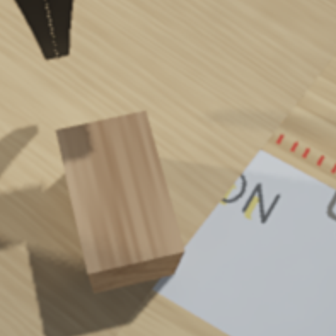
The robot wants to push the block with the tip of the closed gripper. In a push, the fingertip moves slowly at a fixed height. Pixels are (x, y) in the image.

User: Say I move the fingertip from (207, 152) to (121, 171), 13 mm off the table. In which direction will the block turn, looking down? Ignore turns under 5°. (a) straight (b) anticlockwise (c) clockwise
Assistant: b
